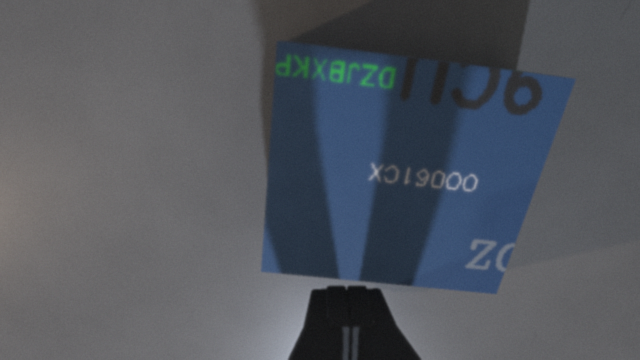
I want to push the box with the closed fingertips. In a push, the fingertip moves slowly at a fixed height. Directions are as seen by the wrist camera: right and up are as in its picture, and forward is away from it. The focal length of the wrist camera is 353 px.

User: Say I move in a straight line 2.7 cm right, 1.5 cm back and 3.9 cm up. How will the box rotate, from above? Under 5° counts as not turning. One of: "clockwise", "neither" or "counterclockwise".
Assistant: counterclockwise

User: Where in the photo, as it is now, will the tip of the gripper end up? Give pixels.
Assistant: (444, 197)
